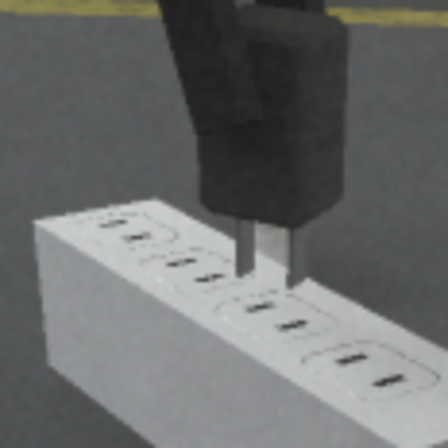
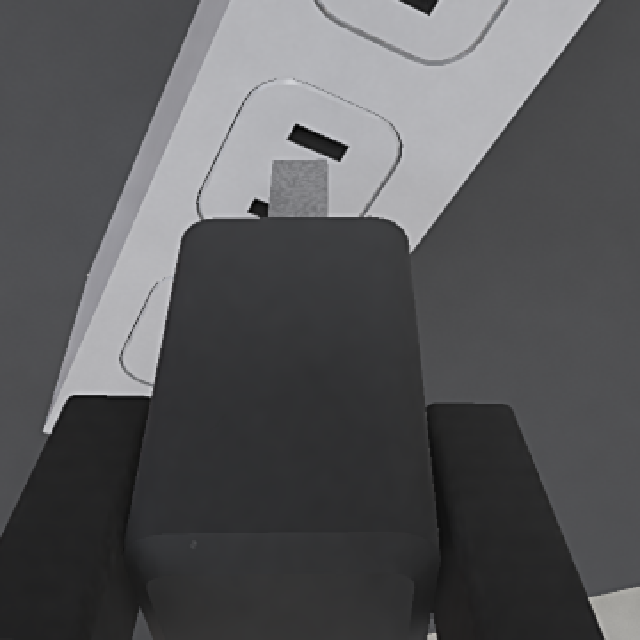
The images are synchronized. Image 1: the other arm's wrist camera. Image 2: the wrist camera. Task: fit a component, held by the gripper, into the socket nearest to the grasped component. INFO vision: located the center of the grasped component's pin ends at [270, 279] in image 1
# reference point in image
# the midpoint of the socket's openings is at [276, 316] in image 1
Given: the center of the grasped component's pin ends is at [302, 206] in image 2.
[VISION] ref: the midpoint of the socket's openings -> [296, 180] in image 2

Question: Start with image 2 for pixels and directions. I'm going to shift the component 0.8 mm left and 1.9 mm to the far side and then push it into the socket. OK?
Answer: No. Roll the component 27° clockwise, as seen from its tail end. Then make that move, and push it straight in.
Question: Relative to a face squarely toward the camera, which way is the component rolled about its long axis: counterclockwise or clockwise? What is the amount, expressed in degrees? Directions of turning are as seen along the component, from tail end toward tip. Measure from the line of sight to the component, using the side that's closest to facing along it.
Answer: 4° counterclockwise
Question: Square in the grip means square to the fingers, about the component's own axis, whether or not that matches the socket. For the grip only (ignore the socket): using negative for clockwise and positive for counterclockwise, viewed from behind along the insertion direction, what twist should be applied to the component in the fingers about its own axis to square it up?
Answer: -4°
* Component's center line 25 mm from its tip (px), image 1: [271, 164]
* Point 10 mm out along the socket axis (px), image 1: [276, 272]
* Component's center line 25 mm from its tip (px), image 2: [296, 362]
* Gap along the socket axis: 7.8 mm
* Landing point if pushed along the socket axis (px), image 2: [303, 168]
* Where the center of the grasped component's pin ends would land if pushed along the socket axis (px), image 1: [270, 313]
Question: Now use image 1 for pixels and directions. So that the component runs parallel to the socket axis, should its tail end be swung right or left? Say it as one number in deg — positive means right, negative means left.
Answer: -1
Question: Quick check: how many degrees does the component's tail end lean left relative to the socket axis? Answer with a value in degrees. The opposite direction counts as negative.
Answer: -1
